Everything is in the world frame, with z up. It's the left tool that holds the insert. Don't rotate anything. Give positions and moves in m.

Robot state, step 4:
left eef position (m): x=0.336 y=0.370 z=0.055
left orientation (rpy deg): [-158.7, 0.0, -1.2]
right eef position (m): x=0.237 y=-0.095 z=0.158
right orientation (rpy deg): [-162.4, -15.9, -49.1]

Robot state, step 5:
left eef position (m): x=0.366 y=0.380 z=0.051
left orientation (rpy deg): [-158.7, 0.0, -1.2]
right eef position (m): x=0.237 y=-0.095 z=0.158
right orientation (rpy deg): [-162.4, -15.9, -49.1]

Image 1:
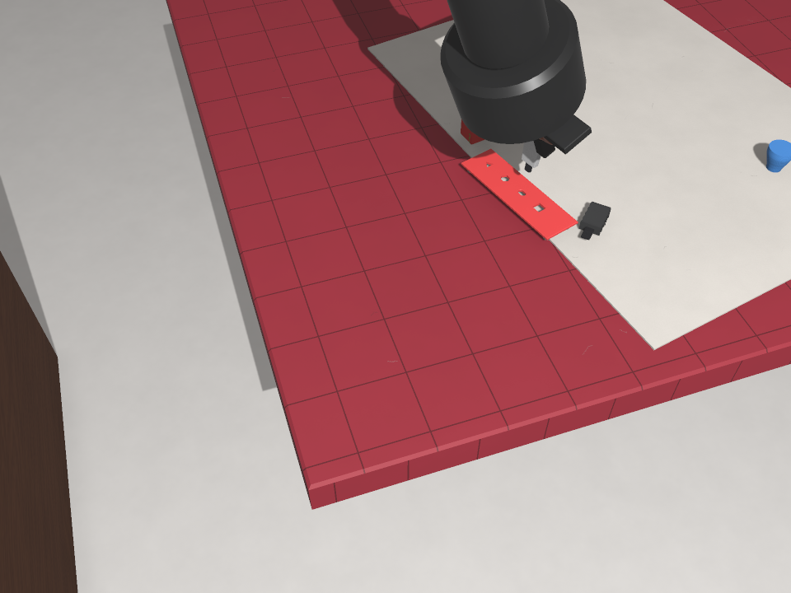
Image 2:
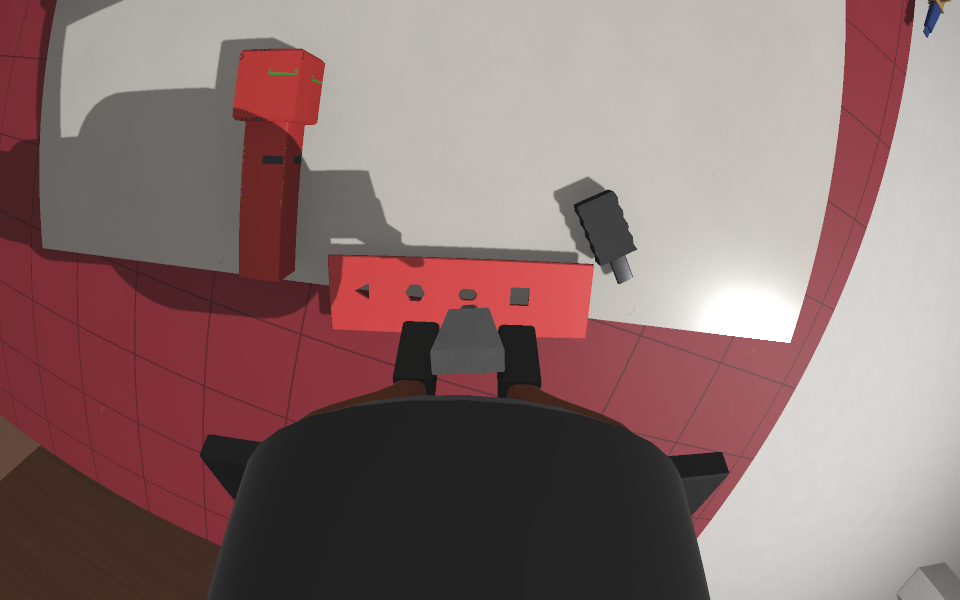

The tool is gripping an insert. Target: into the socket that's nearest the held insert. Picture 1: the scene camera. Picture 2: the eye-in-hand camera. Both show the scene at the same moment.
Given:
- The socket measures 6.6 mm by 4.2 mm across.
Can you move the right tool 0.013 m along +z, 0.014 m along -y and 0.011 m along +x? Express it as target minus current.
x=0.011 y=-0.014 z=0.013

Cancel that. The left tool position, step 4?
x=0.336 y=0.370 z=0.055
